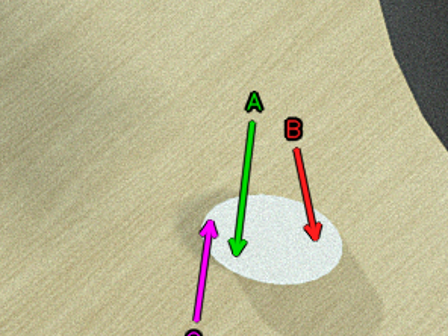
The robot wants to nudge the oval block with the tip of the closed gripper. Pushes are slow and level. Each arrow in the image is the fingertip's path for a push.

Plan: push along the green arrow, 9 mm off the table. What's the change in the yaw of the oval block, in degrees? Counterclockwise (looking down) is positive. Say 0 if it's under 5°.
47

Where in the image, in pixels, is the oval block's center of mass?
[274, 238]

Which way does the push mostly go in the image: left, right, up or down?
down
